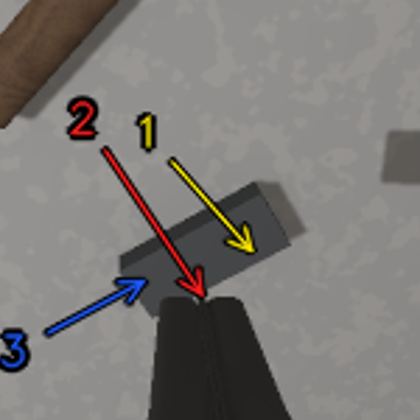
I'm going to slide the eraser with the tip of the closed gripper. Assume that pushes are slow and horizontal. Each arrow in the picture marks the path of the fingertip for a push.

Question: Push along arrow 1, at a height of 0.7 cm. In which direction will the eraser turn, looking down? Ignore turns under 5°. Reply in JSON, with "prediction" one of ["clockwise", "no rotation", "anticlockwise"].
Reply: {"prediction": "clockwise"}
